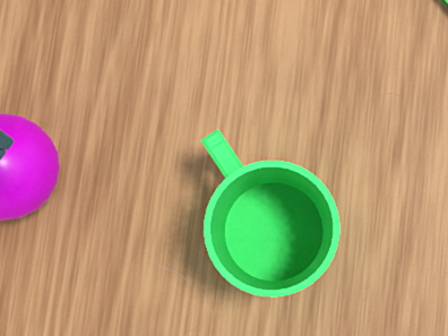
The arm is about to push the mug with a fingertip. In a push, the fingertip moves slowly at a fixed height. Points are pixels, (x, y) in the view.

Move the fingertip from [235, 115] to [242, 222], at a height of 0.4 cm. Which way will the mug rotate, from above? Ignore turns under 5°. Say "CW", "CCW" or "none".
CCW

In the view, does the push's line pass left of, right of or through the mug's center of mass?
Left of it

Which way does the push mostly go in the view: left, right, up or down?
down
